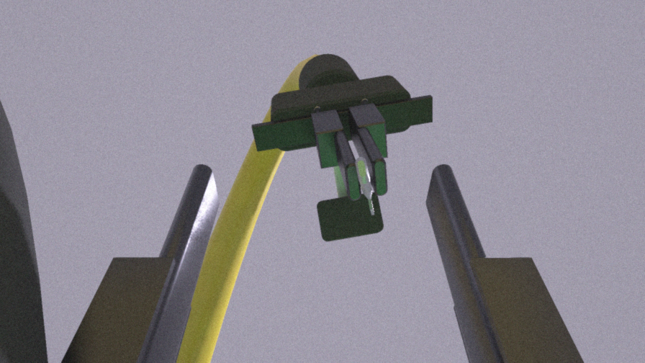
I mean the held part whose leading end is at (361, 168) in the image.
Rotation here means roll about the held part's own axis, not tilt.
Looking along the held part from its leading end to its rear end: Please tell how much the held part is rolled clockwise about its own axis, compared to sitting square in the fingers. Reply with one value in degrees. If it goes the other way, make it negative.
-0.4
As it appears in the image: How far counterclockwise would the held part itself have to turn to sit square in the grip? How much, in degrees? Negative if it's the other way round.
-0.4
